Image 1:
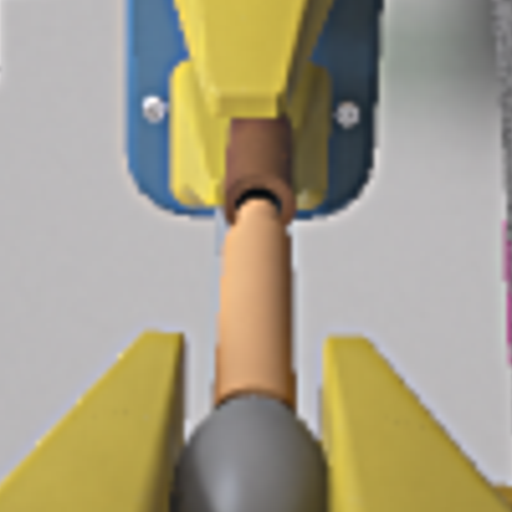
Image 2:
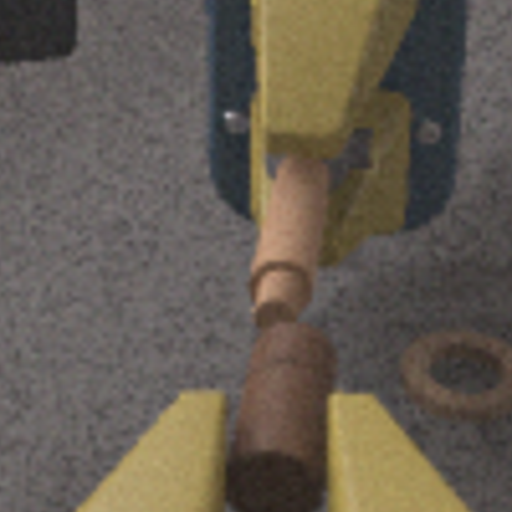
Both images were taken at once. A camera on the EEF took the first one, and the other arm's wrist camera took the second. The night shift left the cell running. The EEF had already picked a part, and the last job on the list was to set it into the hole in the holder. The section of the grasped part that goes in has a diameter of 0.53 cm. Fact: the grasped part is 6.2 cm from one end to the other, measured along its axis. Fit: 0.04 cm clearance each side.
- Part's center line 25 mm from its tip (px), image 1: [256, 329]

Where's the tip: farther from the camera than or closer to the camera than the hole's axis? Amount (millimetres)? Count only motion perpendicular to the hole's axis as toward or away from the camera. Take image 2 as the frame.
0.5 mm farther

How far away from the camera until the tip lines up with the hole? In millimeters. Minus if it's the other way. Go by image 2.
-0.5
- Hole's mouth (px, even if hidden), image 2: [294, 358]
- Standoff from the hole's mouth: 8.8 mm
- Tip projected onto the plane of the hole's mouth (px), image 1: [259, 186]
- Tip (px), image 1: [258, 217]

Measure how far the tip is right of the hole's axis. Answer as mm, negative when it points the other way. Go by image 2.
-3.1

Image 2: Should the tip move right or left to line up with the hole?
Right
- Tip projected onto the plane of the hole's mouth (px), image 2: [267, 357]
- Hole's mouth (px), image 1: [258, 207]
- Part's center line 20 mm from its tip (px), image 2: [290, 241]
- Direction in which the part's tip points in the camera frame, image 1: [0.01, -0.43, 0.90]
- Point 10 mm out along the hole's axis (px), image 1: [257, 245]
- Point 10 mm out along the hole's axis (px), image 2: [302, 313]
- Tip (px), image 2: [275, 318]
